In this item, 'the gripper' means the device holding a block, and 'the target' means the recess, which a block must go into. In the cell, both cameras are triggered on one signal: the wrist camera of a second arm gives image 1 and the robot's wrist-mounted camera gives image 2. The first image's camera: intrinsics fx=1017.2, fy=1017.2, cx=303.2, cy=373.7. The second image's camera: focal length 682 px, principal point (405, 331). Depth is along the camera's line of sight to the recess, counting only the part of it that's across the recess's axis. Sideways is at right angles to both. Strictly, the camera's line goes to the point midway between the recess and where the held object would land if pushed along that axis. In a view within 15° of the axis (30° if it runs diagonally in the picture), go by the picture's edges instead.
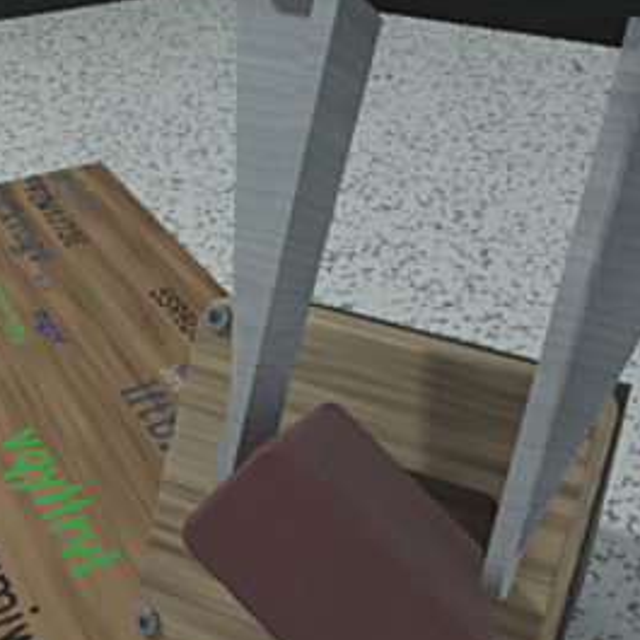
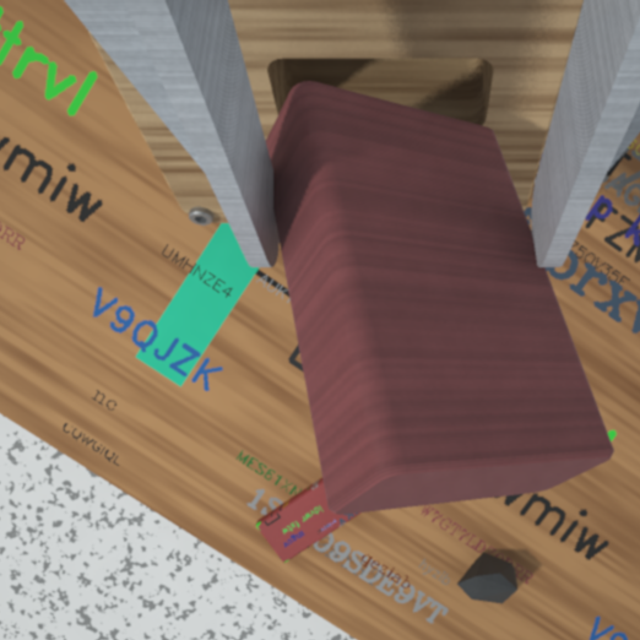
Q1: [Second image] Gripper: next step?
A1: Tilt the block's tail end 13 degrees left and 2 degrees away from the camera, pivoting on its tip. Roll it 30 degrees counterclockwise, as seen from its tail end. Move the block 3.1 mm away from the camera. Then push it straight in.
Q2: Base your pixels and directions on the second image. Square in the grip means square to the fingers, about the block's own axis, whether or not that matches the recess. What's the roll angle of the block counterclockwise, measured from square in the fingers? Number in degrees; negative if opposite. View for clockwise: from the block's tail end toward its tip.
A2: -30
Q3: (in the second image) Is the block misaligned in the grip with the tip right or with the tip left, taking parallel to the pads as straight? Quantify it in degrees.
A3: left, 13 degrees
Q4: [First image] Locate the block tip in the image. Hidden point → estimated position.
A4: (374, 508)
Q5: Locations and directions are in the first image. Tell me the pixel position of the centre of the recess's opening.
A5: (388, 511)
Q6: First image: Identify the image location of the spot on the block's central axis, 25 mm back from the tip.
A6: (364, 533)
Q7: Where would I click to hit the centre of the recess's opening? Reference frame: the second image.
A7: (381, 96)
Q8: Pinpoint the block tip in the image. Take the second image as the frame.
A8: (382, 139)
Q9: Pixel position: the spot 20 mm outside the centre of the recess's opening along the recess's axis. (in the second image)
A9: (380, 172)
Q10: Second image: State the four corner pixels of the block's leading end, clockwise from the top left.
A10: (299, 78), (493, 129), (445, 185), (263, 150)
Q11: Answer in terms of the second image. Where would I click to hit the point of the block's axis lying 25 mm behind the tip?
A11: (410, 239)
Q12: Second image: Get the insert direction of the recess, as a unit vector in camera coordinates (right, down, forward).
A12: [0.00, -0.91, 0.41]
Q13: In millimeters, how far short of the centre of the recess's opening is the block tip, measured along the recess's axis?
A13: 14.2 mm
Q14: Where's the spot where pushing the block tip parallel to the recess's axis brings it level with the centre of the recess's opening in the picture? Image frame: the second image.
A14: (383, 85)
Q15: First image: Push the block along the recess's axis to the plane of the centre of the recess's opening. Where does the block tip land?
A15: (393, 499)
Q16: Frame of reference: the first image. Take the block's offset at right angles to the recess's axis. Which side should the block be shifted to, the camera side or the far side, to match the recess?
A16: The far side, 2.5 mm.
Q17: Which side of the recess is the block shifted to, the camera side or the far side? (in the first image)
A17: The camera side, 2.5 mm.
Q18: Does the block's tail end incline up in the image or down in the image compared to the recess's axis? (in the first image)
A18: down
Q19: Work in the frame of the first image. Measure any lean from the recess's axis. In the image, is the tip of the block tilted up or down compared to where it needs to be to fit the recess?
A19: up
